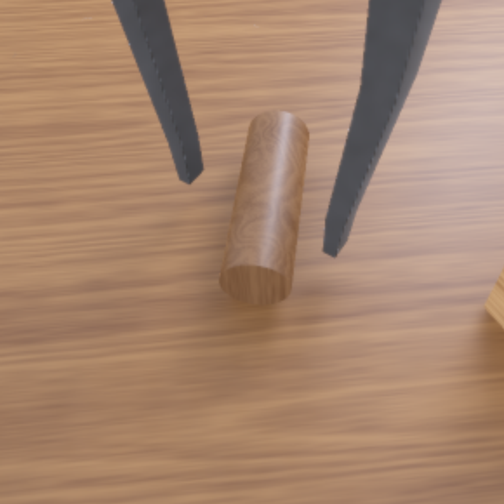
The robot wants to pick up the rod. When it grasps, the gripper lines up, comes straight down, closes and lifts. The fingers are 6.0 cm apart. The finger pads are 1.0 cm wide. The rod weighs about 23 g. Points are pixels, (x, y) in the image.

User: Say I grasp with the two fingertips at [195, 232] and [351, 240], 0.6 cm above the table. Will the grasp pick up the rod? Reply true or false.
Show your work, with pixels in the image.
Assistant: Way in: clear.
The fingers overlap it by 2.0 cm from their tips.
Width at the pads: 2.4 cm
Once gripped, the pads press on it head-on.
Weight: about 23 g
Center of mass: [268, 203], 1.0 cm horizontally from the middle of where it's gripped
The pads can hold that.
Answer: true
